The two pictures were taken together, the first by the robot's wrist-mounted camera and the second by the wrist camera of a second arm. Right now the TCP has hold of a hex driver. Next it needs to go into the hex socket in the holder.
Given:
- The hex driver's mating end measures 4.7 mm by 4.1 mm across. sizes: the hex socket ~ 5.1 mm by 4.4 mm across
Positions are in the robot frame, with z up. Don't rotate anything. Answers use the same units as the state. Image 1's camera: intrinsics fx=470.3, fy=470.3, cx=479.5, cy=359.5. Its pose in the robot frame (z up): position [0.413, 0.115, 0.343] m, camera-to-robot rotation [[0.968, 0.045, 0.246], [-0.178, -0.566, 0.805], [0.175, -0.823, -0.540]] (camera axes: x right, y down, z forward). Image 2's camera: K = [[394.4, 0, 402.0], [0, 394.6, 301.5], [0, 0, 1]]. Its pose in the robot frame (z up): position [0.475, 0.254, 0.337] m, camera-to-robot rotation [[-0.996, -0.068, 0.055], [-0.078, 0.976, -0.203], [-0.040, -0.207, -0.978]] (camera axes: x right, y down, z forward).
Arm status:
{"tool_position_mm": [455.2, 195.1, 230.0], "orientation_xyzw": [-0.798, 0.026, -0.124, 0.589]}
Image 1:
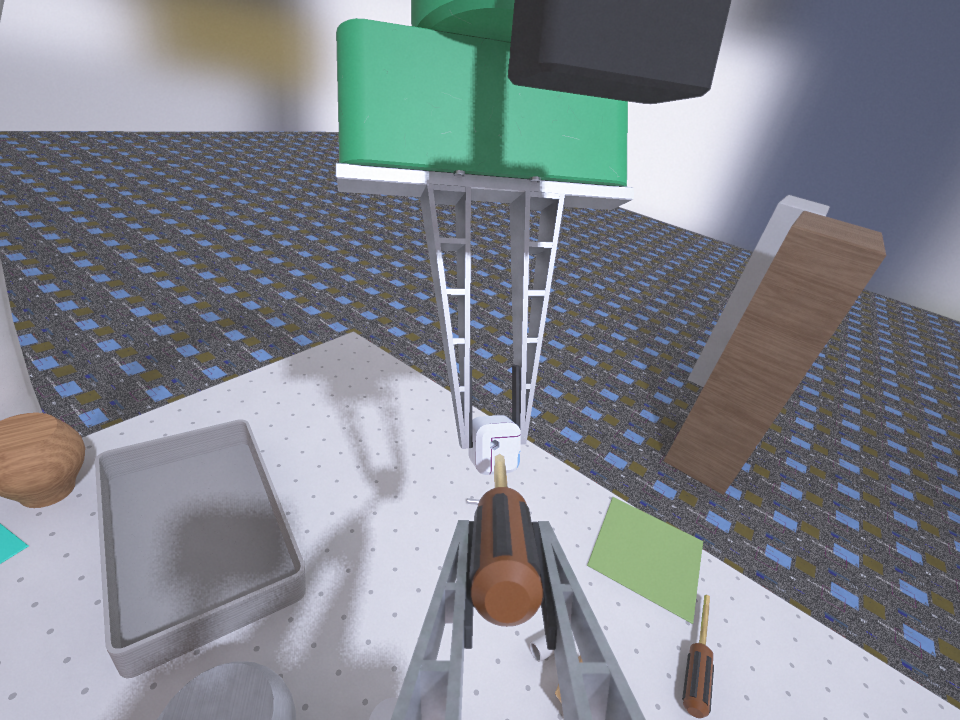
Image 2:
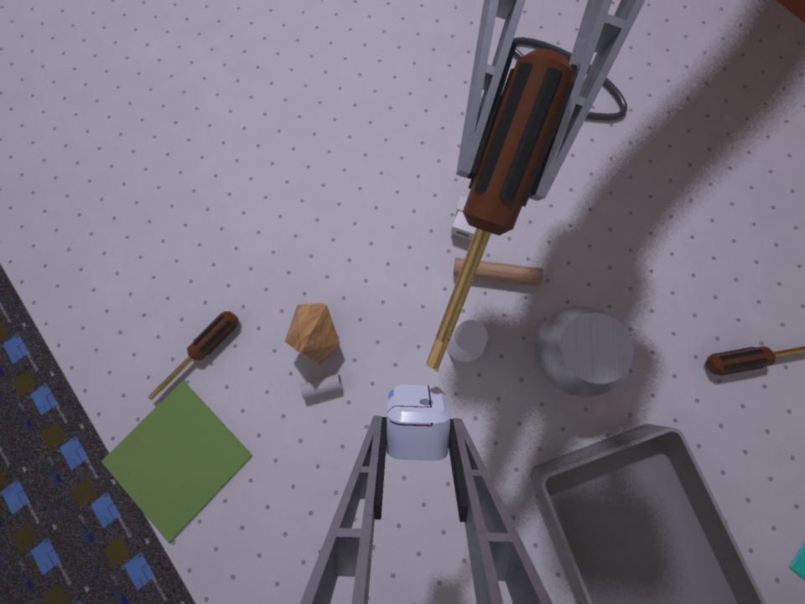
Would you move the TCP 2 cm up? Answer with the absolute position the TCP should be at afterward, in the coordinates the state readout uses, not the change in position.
[455.2, 195.1, 250.0]
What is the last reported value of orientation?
[-0.798, 0.026, -0.124, 0.589]
